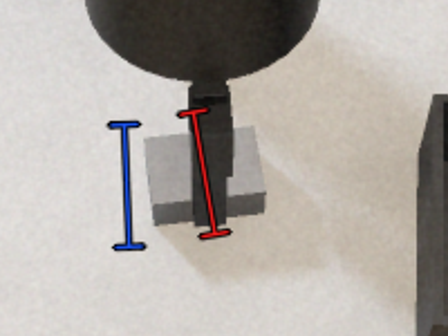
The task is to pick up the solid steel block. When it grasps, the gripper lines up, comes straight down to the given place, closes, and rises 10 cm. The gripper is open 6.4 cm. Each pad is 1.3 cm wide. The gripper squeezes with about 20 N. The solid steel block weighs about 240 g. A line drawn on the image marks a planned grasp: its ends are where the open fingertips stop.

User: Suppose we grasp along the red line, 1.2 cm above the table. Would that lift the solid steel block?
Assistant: Yes
